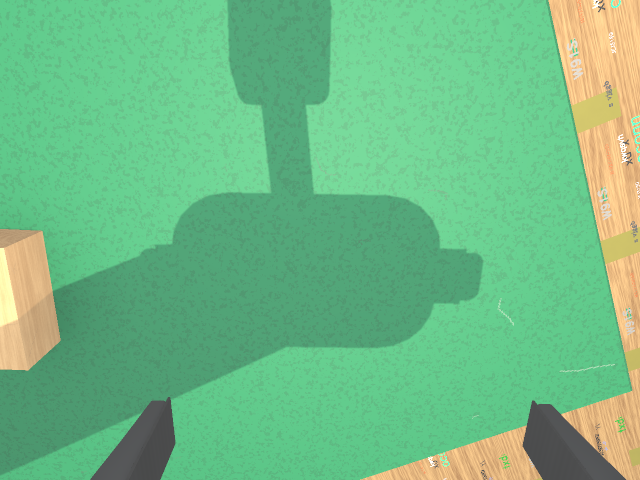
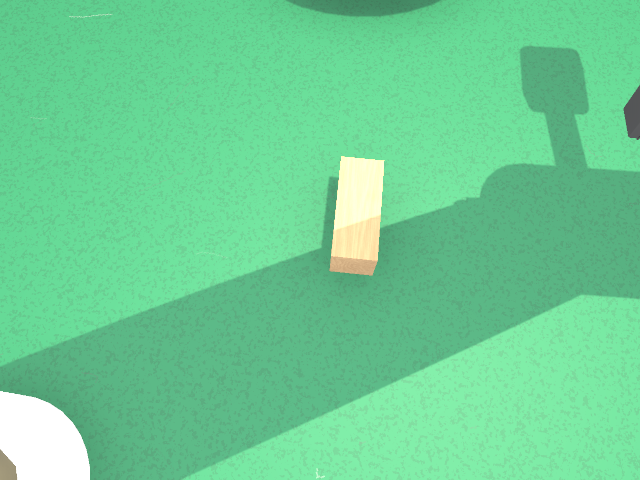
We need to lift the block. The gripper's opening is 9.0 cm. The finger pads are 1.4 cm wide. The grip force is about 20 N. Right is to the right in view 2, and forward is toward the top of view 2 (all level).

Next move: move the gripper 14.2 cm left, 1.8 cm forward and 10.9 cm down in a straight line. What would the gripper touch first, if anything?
The block
